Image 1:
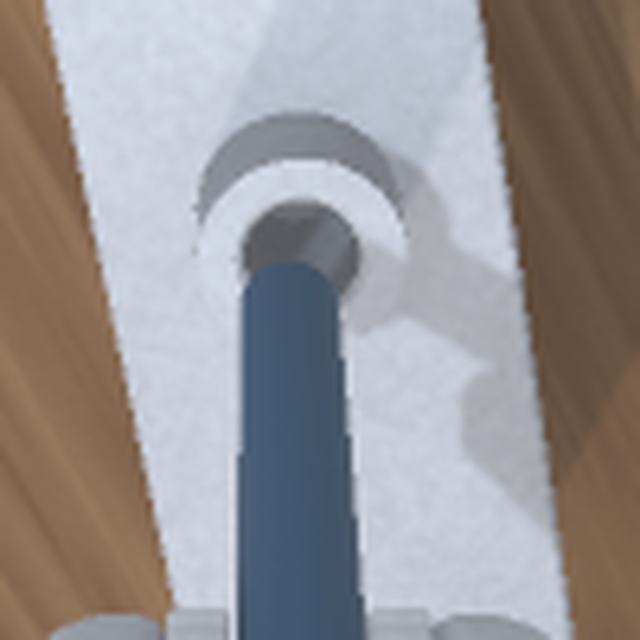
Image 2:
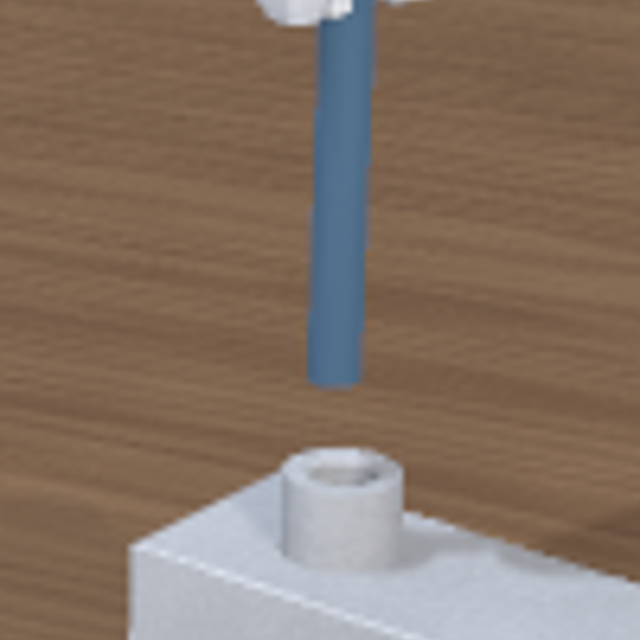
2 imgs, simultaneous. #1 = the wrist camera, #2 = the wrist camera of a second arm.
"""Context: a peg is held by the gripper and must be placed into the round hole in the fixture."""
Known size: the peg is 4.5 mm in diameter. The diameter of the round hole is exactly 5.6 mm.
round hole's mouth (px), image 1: [302, 258]
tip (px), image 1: [289, 307]
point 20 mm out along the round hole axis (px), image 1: [315, 435]
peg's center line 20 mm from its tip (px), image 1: [296, 501]
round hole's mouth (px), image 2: [343, 471]
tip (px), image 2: [334, 377]
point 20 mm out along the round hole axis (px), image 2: [355, 242]
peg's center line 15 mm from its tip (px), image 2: [340, 203]
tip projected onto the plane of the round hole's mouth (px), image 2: [329, 470]
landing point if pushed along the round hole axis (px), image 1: [285, 241]
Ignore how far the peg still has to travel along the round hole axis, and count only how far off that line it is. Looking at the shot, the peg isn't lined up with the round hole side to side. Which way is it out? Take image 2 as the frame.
Left
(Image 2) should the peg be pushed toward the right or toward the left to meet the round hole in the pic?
toward the right
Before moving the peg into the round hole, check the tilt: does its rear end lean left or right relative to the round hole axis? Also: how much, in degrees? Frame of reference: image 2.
1 degree left
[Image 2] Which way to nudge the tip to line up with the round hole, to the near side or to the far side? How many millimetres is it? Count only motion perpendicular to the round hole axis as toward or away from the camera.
0.0 mm
